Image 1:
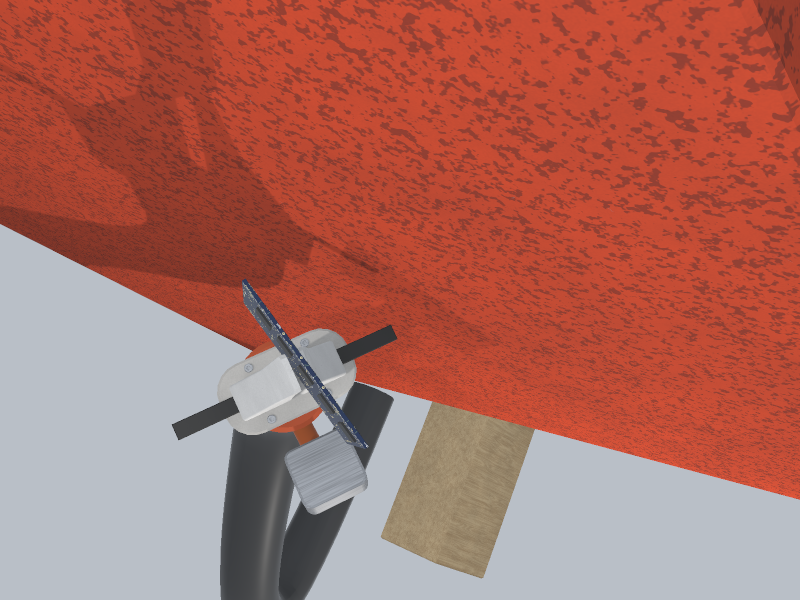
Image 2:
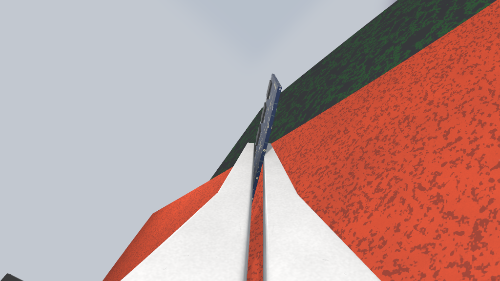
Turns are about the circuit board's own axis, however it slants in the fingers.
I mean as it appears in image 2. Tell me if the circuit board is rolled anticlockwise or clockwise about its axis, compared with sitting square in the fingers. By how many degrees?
clockwise, 12°
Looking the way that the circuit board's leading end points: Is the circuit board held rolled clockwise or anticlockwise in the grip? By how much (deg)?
clockwise, 12°
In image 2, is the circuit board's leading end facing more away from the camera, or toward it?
away
